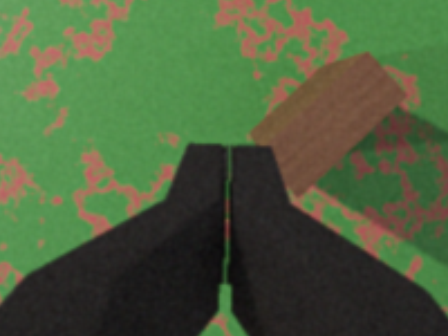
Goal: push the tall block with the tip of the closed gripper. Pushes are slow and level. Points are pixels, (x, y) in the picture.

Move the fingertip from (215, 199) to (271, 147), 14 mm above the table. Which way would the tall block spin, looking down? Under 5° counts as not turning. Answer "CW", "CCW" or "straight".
straight
